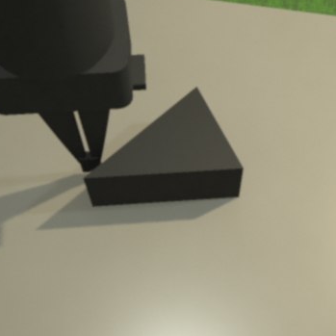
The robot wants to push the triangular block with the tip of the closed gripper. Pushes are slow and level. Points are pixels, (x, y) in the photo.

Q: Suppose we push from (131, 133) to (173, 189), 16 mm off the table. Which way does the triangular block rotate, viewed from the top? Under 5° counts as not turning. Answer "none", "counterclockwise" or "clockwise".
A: counterclockwise
